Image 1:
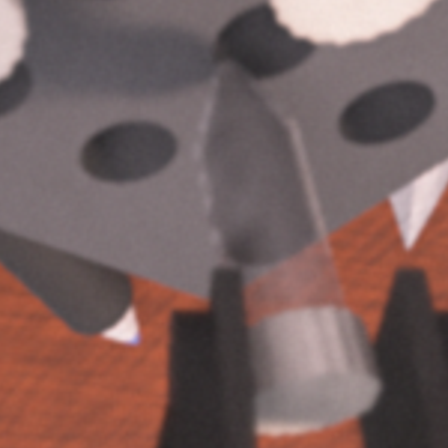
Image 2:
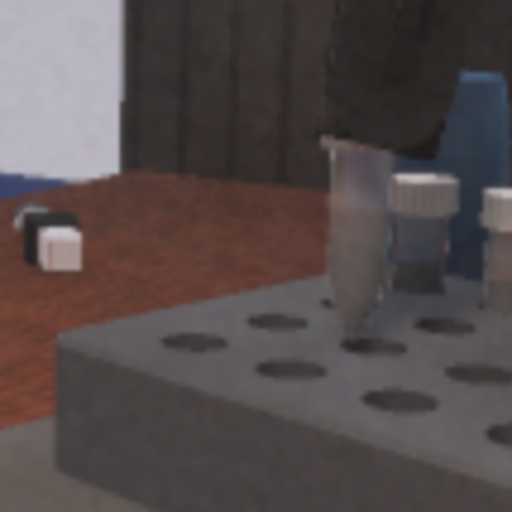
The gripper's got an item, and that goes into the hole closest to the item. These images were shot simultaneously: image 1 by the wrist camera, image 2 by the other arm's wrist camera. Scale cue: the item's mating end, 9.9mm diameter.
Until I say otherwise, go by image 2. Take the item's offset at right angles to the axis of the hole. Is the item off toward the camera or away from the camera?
away from the camera
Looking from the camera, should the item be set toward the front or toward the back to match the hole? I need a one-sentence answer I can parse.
It should be set toward the front.
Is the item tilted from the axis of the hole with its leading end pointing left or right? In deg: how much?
Right, 0.2°
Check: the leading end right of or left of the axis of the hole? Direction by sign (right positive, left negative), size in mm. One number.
-3.4
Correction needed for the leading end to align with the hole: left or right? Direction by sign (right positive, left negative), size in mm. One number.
+3.4
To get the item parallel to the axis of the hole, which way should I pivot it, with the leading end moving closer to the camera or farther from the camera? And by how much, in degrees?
Farther, 0.3°
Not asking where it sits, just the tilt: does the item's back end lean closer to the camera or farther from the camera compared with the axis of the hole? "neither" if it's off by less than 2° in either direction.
neither
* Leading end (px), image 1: (227, 69)
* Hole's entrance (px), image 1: (267, 42)
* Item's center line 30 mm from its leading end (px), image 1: (292, 333)
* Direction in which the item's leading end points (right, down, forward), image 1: [-0.14, -0.88, 0.46]
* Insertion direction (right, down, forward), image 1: [-0.15, -0.87, 0.46]
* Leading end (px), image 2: (352, 339)
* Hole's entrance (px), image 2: (372, 346)
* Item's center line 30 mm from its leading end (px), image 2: (362, 153)
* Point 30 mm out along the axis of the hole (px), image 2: (384, 158)
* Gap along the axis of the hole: 0.2 mm
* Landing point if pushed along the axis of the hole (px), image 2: (352, 340)
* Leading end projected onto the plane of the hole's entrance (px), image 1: (227, 68)
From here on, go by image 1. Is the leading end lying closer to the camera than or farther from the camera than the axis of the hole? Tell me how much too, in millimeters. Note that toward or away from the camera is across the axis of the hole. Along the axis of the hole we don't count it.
Farther, 1.9 mm
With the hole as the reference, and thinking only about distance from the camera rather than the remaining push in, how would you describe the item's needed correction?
Closer to the camera
